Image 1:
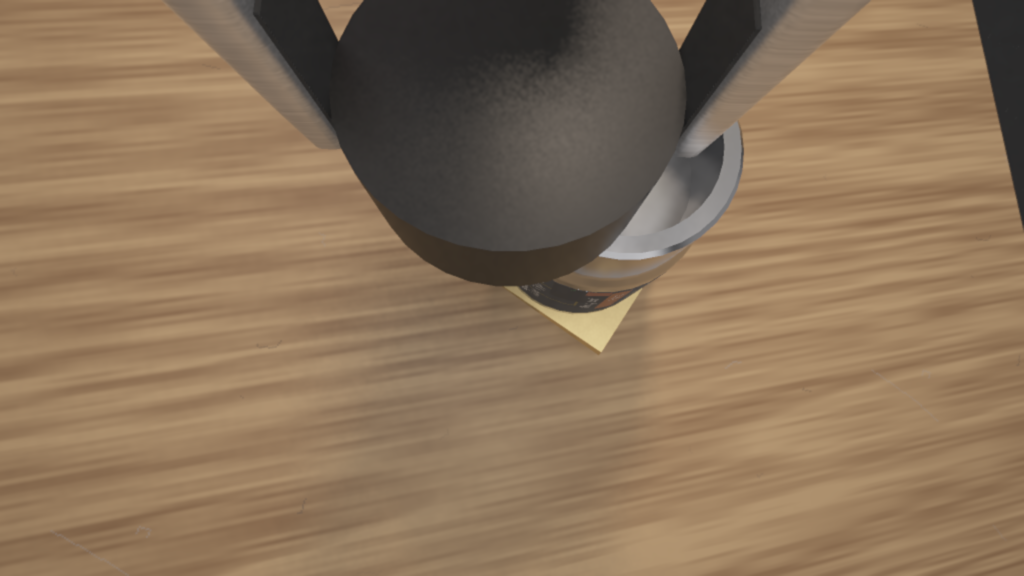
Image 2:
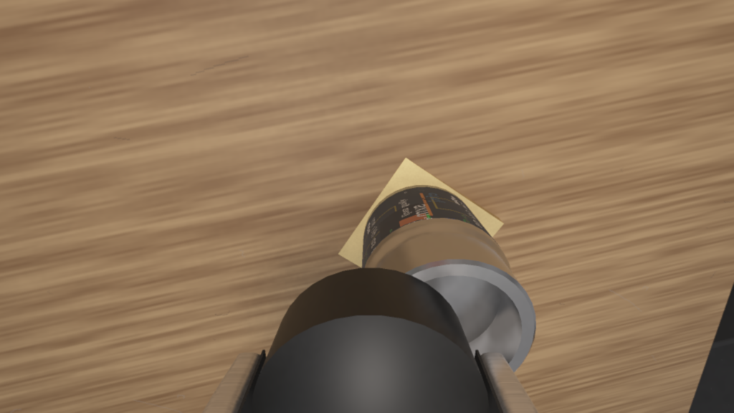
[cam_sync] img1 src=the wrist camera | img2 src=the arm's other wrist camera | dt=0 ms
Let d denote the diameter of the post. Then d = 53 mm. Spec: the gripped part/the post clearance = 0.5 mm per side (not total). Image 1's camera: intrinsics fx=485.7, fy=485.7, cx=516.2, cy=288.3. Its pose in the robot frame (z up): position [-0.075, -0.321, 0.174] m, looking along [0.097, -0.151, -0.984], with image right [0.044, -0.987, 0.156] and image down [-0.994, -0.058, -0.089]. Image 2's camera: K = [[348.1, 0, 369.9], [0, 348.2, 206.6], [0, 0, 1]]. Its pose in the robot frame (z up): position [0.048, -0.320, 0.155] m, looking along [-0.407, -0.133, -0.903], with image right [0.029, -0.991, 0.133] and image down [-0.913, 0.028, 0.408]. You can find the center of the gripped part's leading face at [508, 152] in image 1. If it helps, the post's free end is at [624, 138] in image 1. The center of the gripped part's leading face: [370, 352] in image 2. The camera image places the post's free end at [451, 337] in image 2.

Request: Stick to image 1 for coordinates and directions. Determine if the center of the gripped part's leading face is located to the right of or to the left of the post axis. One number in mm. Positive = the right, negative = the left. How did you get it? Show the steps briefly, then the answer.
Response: Leading end at [508, 152], post at [624, 138]
Gap along the axis ≈ 1.4 mm
Pushed straight on, it lands at [508, 155]
Its miss has a component of 107.6 px to the left
Scale that way ≈ 4.68 px/mm
Offset = 107.6 / 4.68 = 23.0 mm
Answer: -23.0

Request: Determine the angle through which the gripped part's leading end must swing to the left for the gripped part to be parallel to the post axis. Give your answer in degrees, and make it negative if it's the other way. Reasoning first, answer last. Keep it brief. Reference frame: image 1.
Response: Leading end at [508, 152]
20 mm back along its center line: [509, 94]
If it were straight, that would be at [509, 98]
The difference has a component of 1.7 px to the left
At about 5.88 px/mm, that's 1.7 / 5.88 = 0.3 mm
Its back end leans asin(0.3 / 20) = 1° that way, so its leading end points to the right
Answer: +1

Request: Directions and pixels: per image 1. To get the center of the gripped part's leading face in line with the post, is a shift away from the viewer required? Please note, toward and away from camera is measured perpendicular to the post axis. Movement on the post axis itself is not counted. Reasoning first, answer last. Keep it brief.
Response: Image 1: leading end at [508, 152], post at [624, 138]
Image 2: leading end at [370, 352], post at [451, 337]
Let g be the gap along the axis, d the offset away from image 1's camera, and s the offset to the right in image 1
s ≈ -23.0 mm
In image 1 it looks -12.1 mm out along the axis: 0.51 g + 0.84 d + 0.18 s = -12.1
In image 2 it looks -1.9 mm out along the axis: 0.66 g - 0.63 d + 0.41 s = -1.9
Solving: g = 1.5 mm, d = -10.4 mm
Answer: Yes

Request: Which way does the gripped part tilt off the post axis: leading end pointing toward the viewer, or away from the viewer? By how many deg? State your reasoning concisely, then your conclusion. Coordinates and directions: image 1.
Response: Leading end at [508, 152]
20 mm back along its center line: [509, 94]
If it were straight, that would be at [509, 98]
The difference has a component of 4.4 px away from the viewer
At about 5.4 px/mm, that's 4.4 / 5.4 = 0.8 mm
Its back end leans asin(0.8 / 20) = 2° that way, so its leading end points toward the viewer
Answer: 2 degrees toward

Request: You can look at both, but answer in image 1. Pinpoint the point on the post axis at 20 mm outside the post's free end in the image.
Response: [651, 83]

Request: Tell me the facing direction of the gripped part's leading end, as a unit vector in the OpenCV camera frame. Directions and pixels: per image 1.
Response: [-0.02, 0.22, 0.97]

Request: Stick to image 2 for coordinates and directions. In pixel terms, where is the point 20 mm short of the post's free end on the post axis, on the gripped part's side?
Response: [468, 390]

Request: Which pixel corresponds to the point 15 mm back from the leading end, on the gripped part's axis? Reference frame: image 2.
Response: [370, 390]

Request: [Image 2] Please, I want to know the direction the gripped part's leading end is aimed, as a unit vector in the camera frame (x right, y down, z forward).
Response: [0.01, -0.29, 0.96]

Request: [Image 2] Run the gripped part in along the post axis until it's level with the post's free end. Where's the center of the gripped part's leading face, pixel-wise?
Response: [370, 348]

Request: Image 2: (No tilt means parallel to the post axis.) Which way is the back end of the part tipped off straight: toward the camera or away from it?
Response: The back end is tipped toward the camera.

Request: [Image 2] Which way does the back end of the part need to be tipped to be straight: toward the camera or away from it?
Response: The back end needs to be tipped away from the camera.

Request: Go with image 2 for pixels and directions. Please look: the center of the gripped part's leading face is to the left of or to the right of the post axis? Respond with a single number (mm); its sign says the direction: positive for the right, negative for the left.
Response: -25.3

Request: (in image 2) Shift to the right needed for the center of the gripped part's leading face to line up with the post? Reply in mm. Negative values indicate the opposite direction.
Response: +25.3
